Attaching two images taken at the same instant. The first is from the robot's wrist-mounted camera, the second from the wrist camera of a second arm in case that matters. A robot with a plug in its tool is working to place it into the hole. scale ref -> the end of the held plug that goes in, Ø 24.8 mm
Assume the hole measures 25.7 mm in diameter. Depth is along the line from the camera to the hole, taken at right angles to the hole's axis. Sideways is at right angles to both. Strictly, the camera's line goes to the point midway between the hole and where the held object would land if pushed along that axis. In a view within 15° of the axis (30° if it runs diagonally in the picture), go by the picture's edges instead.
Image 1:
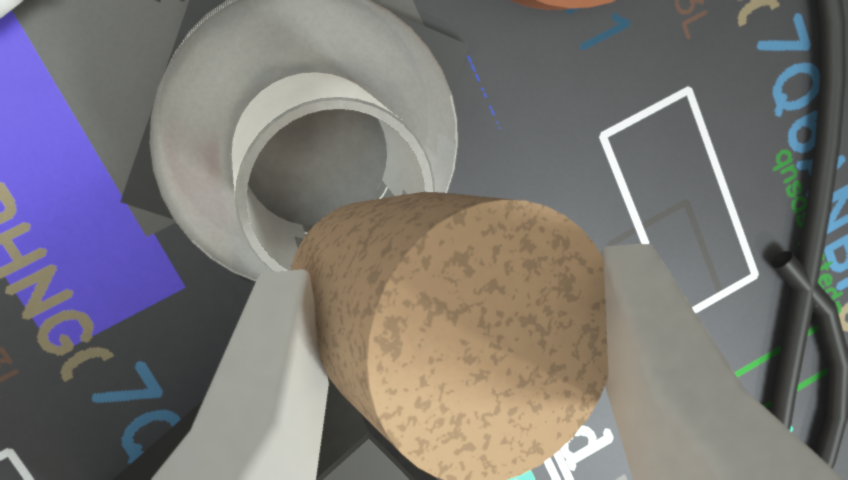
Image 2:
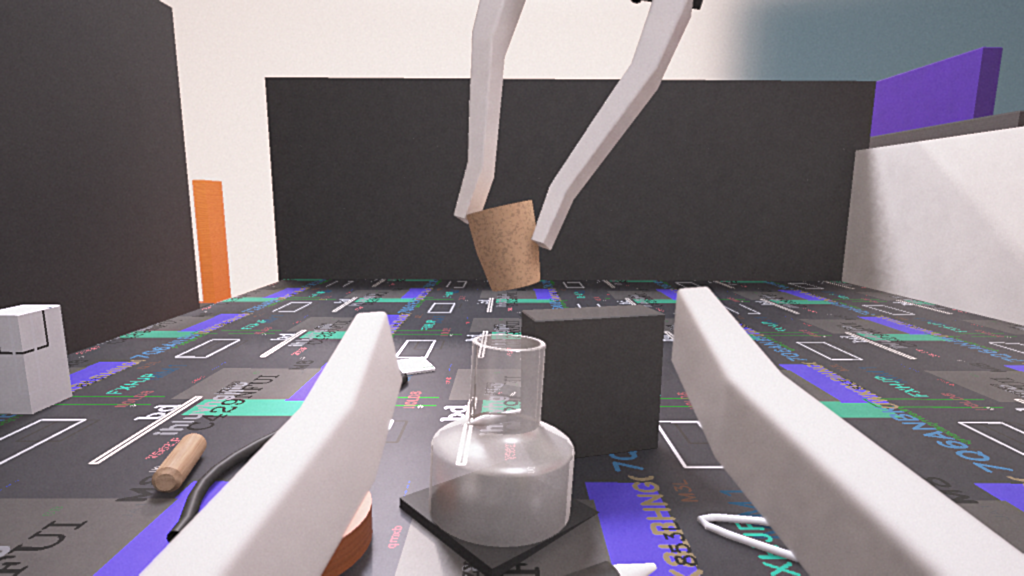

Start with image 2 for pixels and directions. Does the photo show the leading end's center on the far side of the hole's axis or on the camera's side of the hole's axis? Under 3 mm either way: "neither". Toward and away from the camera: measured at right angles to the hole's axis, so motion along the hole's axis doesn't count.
Far side
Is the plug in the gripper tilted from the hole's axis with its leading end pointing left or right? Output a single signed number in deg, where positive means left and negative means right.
-16
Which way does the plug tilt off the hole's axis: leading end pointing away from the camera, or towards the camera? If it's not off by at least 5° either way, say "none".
none
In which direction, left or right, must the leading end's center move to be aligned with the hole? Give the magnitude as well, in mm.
Left, 1.4 mm
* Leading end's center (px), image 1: (366, 281)
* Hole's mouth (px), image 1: (337, 198)
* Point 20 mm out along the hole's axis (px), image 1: (358, 237)
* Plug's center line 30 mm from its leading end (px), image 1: (493, 340)
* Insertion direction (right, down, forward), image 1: [-0.22, -0.28, 0.94]
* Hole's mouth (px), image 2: (509, 341)
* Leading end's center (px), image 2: (516, 285)
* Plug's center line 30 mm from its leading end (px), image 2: (499, 211)
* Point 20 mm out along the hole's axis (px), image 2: (512, 291)
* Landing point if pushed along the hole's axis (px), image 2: (512, 339)
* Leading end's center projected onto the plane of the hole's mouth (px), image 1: (342, 231)
